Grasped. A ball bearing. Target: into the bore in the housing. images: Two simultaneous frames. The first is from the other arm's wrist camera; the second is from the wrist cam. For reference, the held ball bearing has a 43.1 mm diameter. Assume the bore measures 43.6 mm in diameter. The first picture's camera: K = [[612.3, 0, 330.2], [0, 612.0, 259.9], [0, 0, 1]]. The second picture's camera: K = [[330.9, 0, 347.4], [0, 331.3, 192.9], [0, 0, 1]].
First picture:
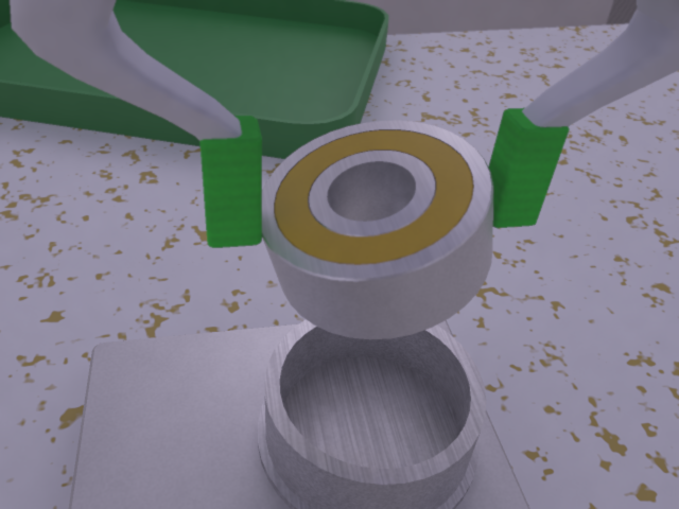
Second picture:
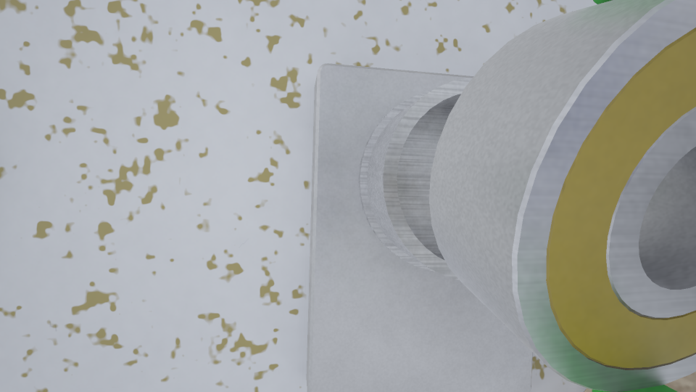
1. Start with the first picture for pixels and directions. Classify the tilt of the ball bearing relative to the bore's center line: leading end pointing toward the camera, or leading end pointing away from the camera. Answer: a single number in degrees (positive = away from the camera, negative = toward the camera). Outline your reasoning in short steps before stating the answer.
Leading end at (382, 251)
10 mm back along its center line: (375, 215)
If it were straight, that would be at (387, 210)
The difference has a component of 4.7 px toward the camera
At about 3.05 px/mm, that's 4.7 / 3.05 = 1.5 mm
Its back end leans asin(1.5 / 10) = 9° that way, so its leading end points away from the camera
=> 9

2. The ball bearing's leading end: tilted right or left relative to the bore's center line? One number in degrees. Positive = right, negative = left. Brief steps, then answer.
Leading end at (382, 251)
10 mm back along its center line: (375, 215)
If it were straight, that would be at (387, 210)
The difference has a component of 11.3 px left
At about 5.26 px/mm, that's 11.3 / 5.26 = 2.1 mm
Its back end leans asin(2.1 / 10) = 12° that way, so its leading end points right
=> 12

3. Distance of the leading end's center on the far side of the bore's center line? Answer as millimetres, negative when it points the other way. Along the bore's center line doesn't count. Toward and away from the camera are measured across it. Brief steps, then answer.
The first picture: leading end at (382, 251), bore at (375, 382)
The second picture: leading end at (567, 177), bore at (481, 180)
Let g be the gap along the axis, d the offset away from the first picture's camera, and s the offset to the right in the first picture
s ≈ -2.5 mm
In the first picture it looks 25.9 mm out along the axis: 0.63 g + 0.78 d + 0.01 s = 25.9
In the second picture it looks 11.4 mm out along the axis: 0.52 g - 0.79 d + 0.33 s = 11.4
Solving: g = 33.2 mm, d = 6.4 mm
=> 6.4
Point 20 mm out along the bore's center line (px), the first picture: (384, 321)
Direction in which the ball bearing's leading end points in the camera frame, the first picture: [0.19, 0.67, 0.72]
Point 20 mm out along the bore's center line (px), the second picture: (541, 178)
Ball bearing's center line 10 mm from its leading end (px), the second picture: (639, 196)
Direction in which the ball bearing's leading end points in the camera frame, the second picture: [-0.22, -0.28, 0.94]
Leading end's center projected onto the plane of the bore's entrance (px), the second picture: (456, 180)
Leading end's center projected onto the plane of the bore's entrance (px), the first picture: (367, 359)
